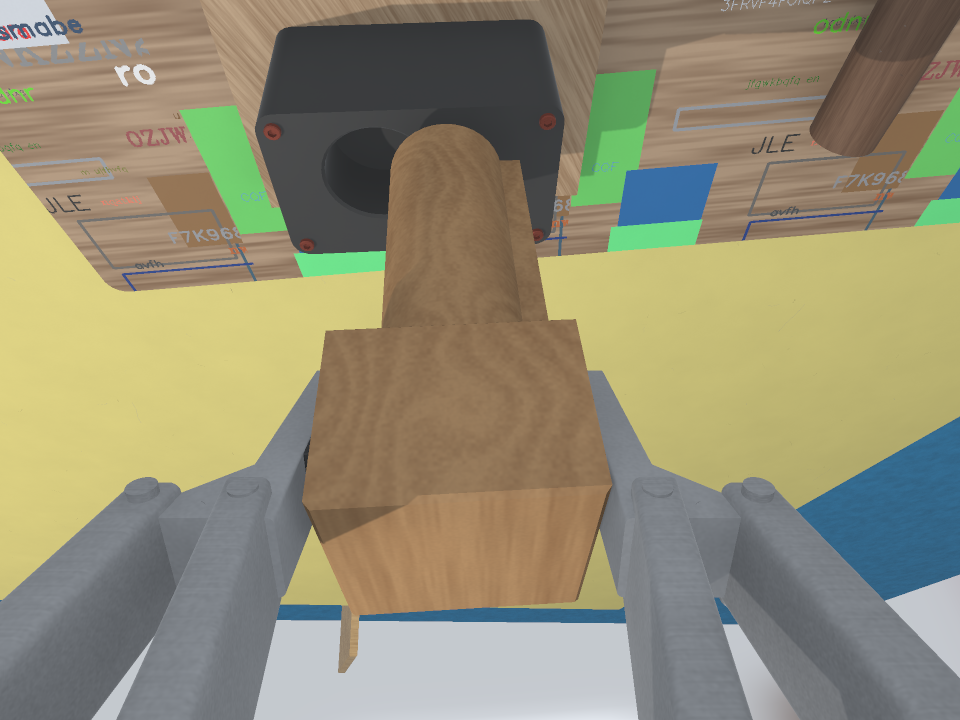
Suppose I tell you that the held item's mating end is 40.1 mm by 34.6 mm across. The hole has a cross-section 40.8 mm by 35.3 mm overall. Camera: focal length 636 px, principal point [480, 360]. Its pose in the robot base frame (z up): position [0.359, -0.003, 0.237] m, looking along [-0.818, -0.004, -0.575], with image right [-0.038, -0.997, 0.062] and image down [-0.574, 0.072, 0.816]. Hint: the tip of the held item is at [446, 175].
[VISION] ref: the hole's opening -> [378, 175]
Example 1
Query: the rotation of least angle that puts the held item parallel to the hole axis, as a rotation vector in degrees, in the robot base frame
[0, -6, 0]

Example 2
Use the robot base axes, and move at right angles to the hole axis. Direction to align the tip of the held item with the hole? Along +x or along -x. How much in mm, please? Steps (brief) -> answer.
Move right ≈ -21.6 mm, along [-0.13, -0.99, 0.00]
Move to the far side ≈ 9.8 mm, along [-0.99, 0.13, 0.00]
x: -21.6 × -0.13 + 9.8 × -0.99 = -6.9 mm
So: -x, 6.9 mm

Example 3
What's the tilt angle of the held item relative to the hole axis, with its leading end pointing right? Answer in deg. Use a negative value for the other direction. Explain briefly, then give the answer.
Leading end at [446, 175]
50 mm back along its center line: [450, 283]
If it were straight, that would be at [452, 296]
The difference has a component of 2.2 px left
At about 3.78 px/mm, that's 2.2 / 3.78 = 0.6 mm
Its tail end leans asin(0.6 / 50) = 1° that way, so its leading end points right
So: 1

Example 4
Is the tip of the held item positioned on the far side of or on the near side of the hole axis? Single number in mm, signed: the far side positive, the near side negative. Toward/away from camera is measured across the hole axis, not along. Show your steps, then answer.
Leading end at [446, 175], hole at [378, 175]
Gap along the axis ≈ 11.1 mm
Pushed straight in, it lands at [445, 153]
Its miss has a component of 24.8 px to the near side
Scale that way ≈ 2.53 px/mm
Offset = 24.8 / 2.53 = 9.8 mm
So: -9.8

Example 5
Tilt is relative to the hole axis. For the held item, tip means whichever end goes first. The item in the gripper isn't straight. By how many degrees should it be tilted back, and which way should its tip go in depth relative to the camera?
6°, tip toward the camera

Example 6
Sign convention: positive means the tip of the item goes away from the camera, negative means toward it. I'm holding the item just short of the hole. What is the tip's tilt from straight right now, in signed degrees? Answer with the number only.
6

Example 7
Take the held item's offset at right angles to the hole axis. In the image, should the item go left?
Yes

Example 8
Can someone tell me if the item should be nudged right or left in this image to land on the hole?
It should be nudged left.
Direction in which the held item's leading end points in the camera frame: [-0.06, -0.75, 0.65]
